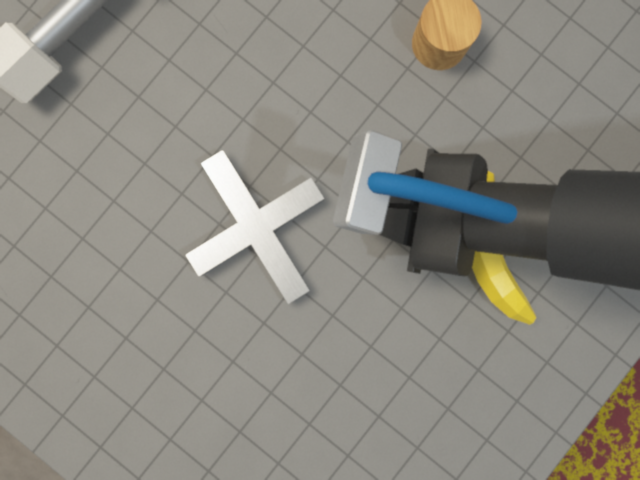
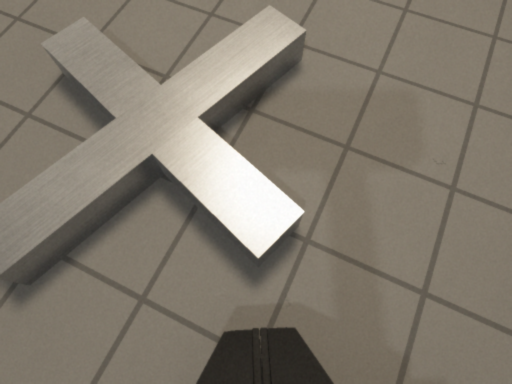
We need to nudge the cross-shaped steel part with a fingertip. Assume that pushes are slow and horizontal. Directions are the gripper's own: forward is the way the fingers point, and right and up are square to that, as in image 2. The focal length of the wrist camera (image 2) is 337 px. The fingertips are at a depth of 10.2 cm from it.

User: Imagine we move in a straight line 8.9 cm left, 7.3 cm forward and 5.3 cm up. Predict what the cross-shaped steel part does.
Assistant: It slides, and turns clockwise by about 45° (seen from above).

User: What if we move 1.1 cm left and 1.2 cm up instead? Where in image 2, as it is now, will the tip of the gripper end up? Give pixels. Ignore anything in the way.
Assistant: [217, 311]

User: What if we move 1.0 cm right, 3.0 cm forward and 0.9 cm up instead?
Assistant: [282, 247]
